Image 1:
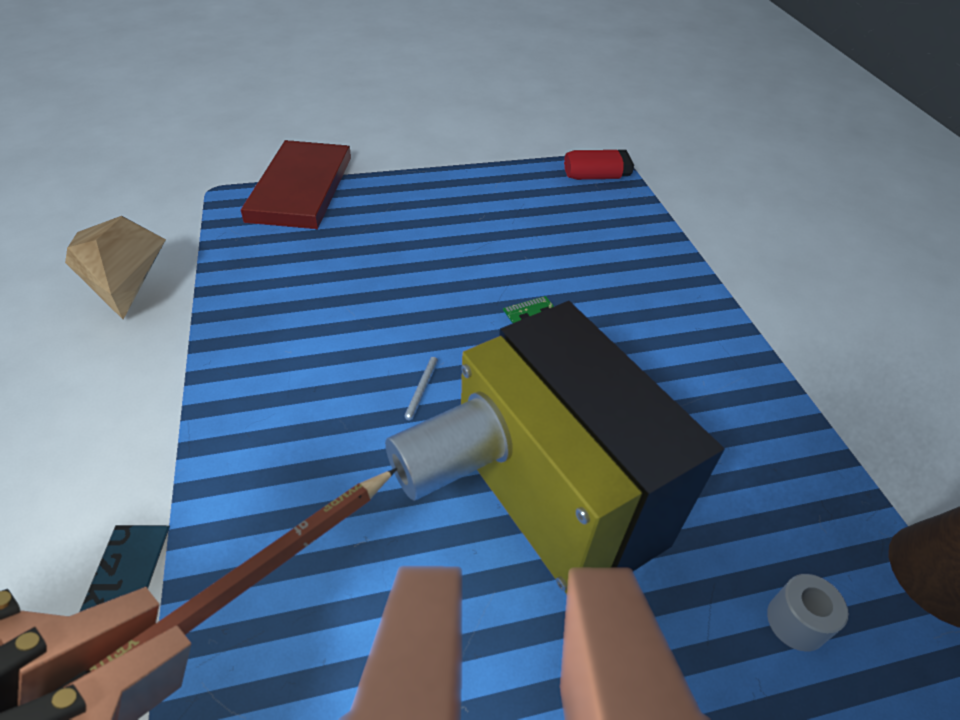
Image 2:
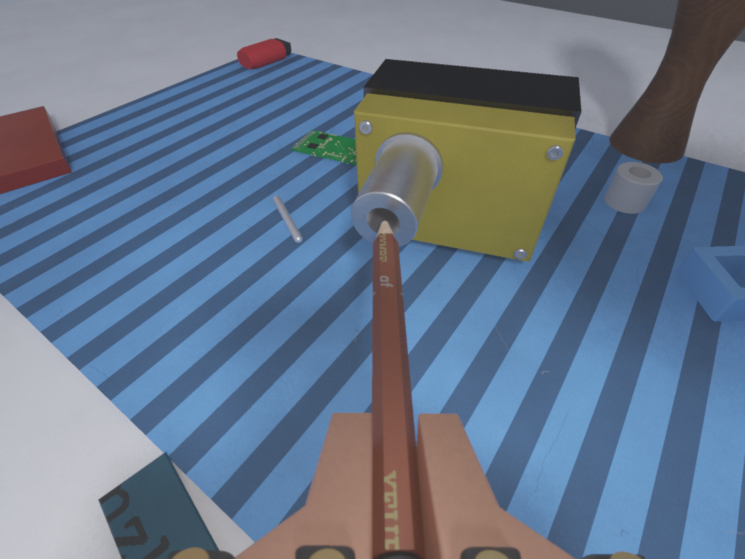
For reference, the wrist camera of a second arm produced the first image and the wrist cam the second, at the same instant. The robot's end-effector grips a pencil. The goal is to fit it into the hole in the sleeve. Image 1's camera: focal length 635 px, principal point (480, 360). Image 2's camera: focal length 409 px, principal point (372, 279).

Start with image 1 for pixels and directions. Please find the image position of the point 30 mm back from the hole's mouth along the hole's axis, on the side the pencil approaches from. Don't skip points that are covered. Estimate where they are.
(324, 505)

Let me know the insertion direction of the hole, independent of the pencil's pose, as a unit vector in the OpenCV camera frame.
[0.85, -0.36, 0.39]

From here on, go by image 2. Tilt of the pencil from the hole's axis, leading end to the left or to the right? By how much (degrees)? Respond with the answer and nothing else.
Left, 13°

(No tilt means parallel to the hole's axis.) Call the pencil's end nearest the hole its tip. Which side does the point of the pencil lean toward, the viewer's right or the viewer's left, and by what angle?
The viewer's left, 13°

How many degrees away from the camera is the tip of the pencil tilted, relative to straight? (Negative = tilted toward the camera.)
15°

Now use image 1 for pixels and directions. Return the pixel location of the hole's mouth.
(400, 469)

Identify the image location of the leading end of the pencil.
(396, 468)

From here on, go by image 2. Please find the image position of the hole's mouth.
(383, 222)

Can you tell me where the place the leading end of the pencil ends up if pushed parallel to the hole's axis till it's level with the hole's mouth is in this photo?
(385, 215)

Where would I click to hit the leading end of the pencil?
(384, 218)

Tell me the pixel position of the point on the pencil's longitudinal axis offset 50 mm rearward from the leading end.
(388, 311)

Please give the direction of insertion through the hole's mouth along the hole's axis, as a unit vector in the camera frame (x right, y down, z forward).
[0.30, -0.70, 0.65]

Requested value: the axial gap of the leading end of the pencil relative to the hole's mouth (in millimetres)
2 mm

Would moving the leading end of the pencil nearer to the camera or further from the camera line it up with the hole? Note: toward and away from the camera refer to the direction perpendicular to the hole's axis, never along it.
Further

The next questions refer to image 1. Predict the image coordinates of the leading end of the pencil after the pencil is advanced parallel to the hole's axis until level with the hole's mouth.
(400, 466)

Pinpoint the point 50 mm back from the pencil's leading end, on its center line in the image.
(281, 550)

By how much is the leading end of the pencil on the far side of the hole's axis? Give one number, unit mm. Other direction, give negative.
-3

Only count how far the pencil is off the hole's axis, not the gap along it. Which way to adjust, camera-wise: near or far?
Far.
